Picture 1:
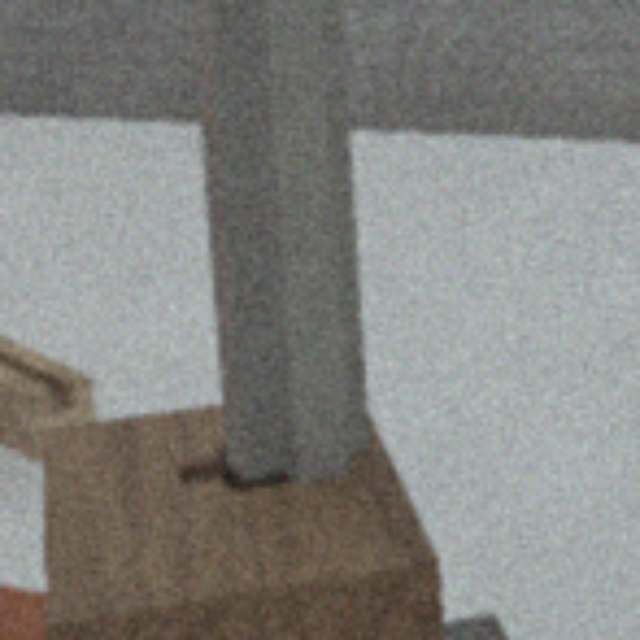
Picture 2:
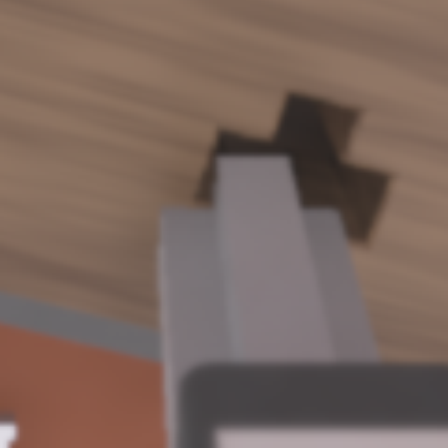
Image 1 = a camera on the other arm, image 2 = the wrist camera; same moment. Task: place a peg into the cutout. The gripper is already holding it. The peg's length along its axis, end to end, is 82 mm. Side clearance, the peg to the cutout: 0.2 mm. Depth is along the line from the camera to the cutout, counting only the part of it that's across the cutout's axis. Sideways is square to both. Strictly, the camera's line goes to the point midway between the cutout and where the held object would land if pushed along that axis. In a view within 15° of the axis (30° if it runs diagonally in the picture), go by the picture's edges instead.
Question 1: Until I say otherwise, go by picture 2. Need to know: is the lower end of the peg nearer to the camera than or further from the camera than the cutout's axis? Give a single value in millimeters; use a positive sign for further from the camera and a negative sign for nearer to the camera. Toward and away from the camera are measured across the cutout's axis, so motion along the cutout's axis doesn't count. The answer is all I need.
2

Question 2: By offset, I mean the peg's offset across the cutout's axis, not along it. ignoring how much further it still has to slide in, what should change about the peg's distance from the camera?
make it closer

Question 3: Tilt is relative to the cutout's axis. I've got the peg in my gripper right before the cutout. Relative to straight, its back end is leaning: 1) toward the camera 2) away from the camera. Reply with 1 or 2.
1

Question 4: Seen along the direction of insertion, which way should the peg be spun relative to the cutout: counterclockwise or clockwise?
It should be spun clockwise.

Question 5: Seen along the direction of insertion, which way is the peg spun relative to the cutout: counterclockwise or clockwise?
It's spun counterclockwise.

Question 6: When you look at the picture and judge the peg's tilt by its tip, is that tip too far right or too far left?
The tip is too far right.

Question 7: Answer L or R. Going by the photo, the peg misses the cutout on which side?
L

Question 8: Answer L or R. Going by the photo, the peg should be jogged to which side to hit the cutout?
R

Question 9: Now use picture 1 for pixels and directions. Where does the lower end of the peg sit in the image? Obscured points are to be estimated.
(299, 458)

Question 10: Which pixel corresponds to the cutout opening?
(250, 462)

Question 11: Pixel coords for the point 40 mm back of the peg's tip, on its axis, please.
(272, 83)

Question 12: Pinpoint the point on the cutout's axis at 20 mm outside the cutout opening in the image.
(235, 276)

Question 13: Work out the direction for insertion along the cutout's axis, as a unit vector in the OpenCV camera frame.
[0.05, 0.99, 0.13]

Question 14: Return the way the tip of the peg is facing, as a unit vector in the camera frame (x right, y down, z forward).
[0.03, 0.98, 0.19]

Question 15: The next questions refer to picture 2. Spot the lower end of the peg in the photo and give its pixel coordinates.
(247, 240)

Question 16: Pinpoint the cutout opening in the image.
(294, 189)

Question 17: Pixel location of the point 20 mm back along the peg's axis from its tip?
(262, 336)

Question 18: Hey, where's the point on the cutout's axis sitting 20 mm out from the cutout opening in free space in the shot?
(332, 284)

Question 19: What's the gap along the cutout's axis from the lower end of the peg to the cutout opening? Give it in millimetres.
1 mm

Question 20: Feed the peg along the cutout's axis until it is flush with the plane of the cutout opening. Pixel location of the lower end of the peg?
(246, 237)

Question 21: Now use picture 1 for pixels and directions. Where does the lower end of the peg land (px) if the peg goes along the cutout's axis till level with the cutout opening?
(299, 464)

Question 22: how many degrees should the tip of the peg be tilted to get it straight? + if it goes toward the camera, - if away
+3°

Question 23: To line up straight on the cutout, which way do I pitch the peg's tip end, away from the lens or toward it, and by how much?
Toward the lens, 3°
